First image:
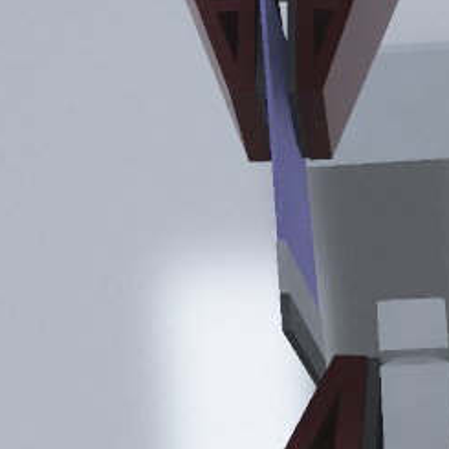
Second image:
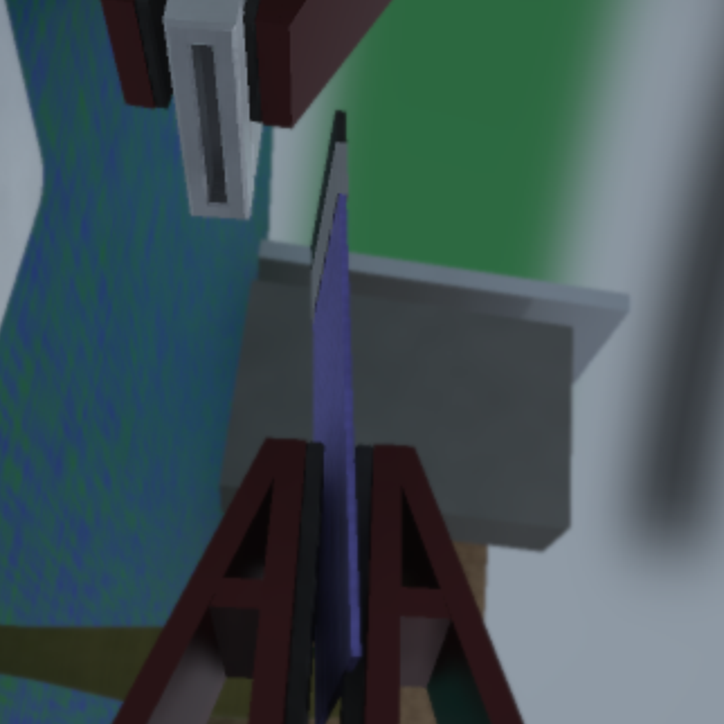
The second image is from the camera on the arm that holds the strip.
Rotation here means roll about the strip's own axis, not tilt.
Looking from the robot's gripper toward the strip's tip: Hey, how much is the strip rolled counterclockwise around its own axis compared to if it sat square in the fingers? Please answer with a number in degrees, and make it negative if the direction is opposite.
-7
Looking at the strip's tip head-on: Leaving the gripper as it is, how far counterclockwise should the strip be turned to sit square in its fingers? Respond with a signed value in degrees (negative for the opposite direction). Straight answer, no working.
-7
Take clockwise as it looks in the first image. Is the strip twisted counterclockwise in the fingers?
yes
